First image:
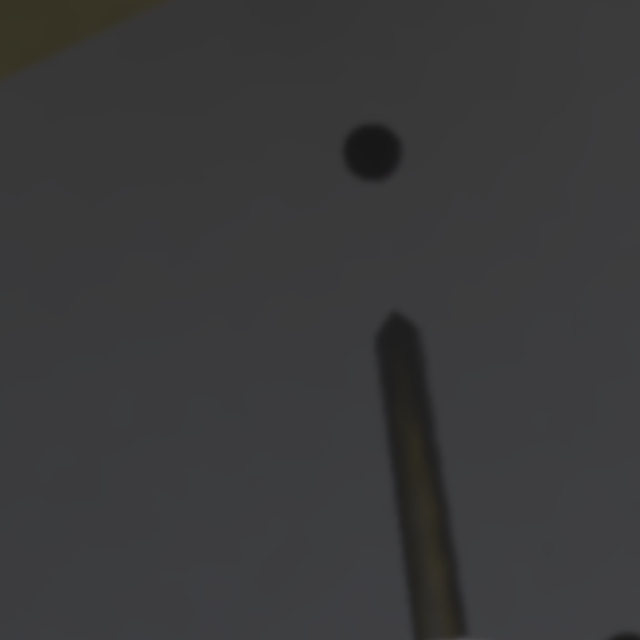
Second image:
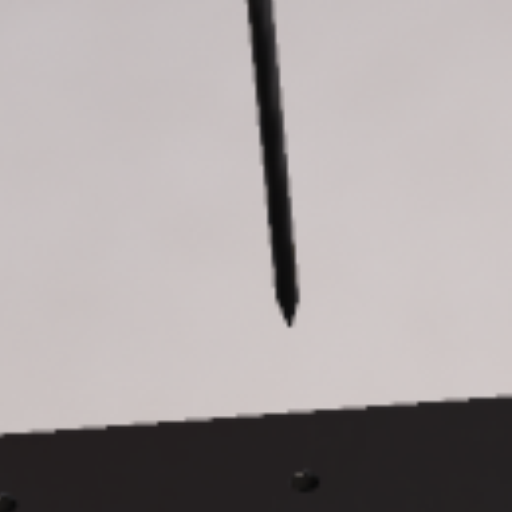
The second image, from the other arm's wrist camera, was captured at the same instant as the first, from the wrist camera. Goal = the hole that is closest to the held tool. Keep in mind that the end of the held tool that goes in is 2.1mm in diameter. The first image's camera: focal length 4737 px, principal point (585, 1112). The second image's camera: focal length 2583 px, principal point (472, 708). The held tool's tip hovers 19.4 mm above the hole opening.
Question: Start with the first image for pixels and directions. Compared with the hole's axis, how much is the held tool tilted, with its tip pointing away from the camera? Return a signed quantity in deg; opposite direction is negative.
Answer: -1
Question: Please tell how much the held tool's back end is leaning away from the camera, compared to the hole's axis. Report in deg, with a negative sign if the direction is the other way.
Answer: +1
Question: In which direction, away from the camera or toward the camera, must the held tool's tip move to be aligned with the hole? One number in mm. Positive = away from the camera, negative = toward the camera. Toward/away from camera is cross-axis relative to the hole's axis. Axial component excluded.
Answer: -0.6
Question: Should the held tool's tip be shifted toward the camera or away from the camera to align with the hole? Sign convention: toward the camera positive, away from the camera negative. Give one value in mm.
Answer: +0.6
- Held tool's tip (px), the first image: (394, 313)
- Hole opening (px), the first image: (371, 153)
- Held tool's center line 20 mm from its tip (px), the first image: (422, 505)
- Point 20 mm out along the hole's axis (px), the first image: (394, 306)
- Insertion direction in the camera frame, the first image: [-0.09, -0.51, 0.86]
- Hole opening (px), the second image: (304, 481)
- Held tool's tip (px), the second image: (290, 326)
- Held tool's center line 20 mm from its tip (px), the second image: (273, 144)
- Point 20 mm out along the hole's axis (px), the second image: (291, 317)
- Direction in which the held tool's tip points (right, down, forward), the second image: [0.02, 0.68, 0.74]
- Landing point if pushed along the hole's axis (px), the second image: (302, 485)
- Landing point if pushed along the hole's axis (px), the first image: (372, 164)
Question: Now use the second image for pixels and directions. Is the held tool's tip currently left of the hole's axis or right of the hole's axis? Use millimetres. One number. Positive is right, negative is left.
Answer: -0.2
